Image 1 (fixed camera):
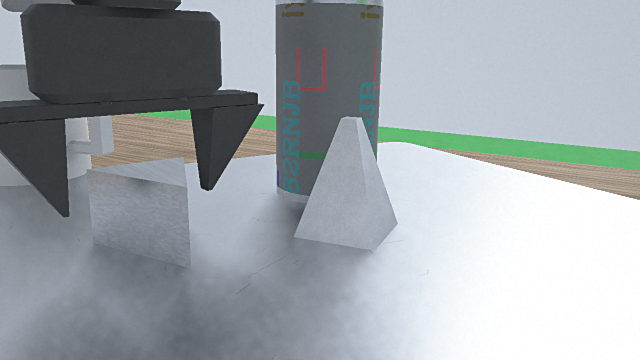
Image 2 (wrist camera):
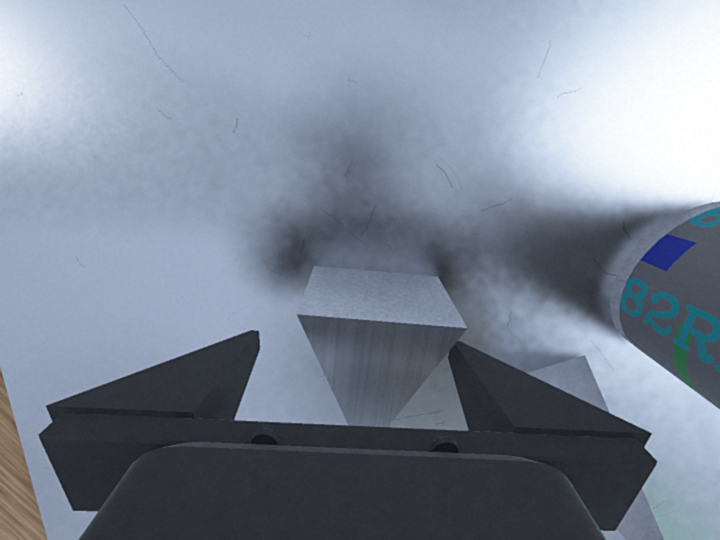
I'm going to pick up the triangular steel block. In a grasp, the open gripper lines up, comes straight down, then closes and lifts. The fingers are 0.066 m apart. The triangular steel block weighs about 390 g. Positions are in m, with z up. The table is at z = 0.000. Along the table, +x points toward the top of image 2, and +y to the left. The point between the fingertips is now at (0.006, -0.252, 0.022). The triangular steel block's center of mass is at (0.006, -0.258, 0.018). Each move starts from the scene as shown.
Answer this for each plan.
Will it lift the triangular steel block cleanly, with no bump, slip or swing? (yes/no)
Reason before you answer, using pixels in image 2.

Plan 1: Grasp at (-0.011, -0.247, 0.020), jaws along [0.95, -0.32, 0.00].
Open fingertips: (317, 437) and (370, 304)
Their height above the table: 0.020 m
Way in: a finger hits the triangular steel block at (363, 324).
Answer: no

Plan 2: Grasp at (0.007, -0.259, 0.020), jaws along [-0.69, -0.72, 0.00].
Open fingertips: (302, 278) and (436, 388)
Their height above the table: 0.020 m
Way in: clear.
The fingers overlap it by 0.016 m from their tips.
Width at the pads: 0.047 m
Once gripped, the pads press on it about 5° from head-on.
Weight: about 390 g
Center of mass: (373, 338), 0.008 m horizontally from the middle of where it's gripped
The pads can hold that.
Answer: yes
